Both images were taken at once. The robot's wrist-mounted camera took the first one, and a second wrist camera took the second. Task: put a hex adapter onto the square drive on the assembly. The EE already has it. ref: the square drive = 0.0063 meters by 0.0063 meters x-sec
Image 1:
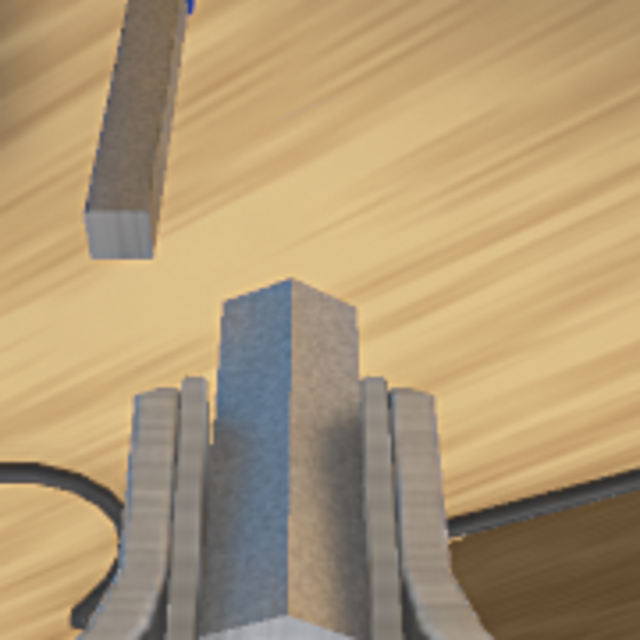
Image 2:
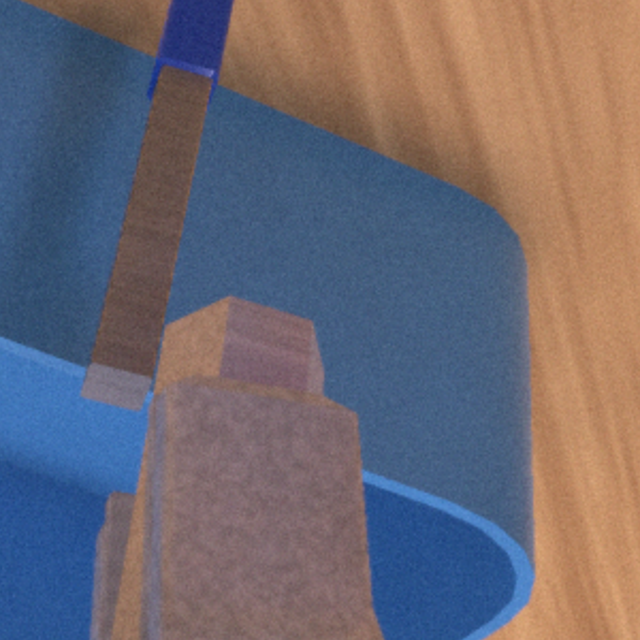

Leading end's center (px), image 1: (287, 328)
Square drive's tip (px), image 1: (119, 236)
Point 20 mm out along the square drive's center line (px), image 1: (91, 395)
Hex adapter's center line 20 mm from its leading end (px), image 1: (285, 497)
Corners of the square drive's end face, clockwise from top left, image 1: (82, 212), (148, 212), (154, 259), (90, 260)
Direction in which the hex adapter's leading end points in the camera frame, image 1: [0.01, -0.68, 0.73]
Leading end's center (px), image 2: (246, 347)
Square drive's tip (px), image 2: (115, 387)
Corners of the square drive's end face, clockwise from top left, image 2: (90, 362), (153, 378), (139, 412), (79, 396)
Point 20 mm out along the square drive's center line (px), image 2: (76, 567)
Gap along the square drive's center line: 3 mm
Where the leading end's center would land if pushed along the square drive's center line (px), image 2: (250, 317)
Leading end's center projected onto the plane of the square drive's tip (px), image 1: (288, 304)
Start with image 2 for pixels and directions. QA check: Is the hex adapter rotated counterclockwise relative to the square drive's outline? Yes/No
No
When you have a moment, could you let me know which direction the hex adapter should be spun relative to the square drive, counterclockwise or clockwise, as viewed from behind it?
Counterclockwise
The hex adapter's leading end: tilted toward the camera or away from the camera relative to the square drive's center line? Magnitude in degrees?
0°
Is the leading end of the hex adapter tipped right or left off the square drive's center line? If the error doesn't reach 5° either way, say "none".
none
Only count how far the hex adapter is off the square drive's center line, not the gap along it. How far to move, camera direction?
15 mm away from the camera.
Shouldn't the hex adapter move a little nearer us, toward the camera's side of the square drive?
No
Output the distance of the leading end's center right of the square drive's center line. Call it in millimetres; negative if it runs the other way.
11
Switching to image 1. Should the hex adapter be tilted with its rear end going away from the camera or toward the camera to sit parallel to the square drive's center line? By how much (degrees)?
1° toward
